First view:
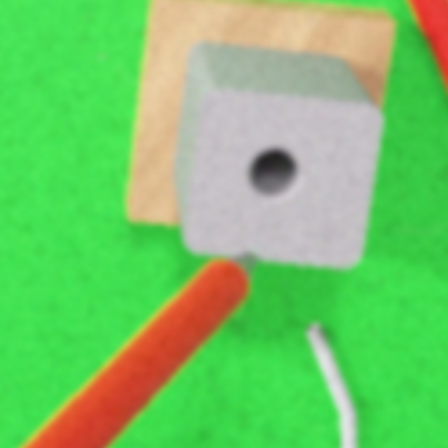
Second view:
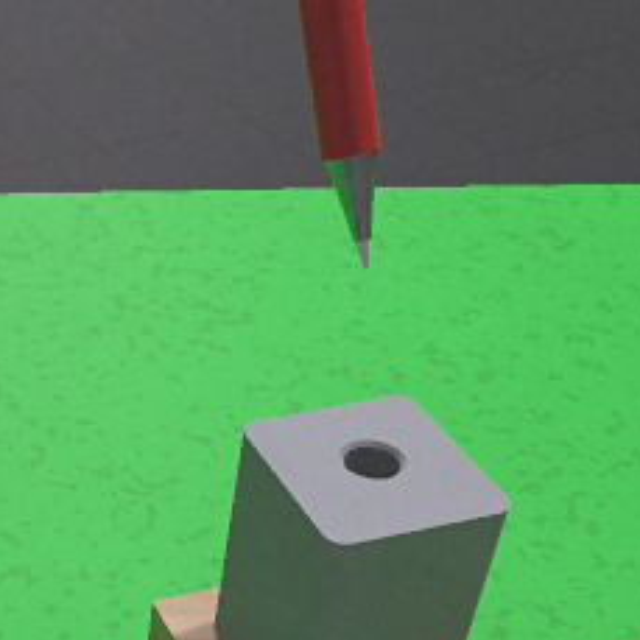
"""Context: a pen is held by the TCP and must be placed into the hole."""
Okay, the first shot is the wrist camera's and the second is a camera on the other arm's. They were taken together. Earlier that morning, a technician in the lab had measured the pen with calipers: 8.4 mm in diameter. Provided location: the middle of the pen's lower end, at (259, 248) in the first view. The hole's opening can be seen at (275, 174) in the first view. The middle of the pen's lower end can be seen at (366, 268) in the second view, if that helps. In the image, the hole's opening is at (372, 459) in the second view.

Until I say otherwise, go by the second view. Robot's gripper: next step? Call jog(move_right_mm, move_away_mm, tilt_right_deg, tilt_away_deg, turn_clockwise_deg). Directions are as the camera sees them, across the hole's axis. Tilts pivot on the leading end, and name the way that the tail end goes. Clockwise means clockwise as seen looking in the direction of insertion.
jog(7.0, -1.7, 20, -17, 0)
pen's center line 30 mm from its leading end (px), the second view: (336, 48)
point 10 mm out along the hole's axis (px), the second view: (385, 405)
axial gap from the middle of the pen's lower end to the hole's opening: 30.9 mm
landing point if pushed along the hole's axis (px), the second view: (330, 445)
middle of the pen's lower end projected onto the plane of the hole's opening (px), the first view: (243, 196)
